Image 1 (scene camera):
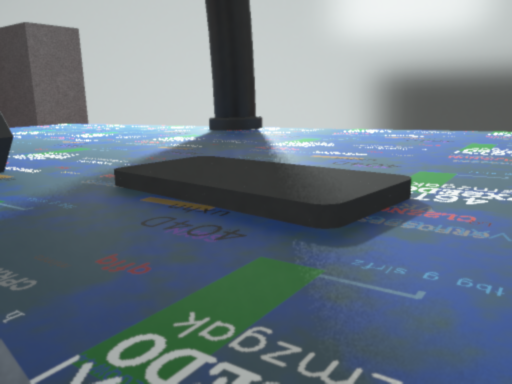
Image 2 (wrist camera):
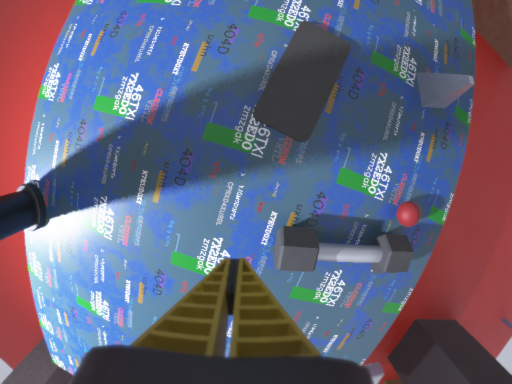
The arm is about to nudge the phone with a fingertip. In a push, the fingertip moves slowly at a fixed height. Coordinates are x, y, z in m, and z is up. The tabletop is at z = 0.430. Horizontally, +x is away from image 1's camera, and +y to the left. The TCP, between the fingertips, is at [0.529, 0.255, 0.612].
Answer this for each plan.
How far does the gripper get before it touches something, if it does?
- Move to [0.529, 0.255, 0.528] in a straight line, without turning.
All the way
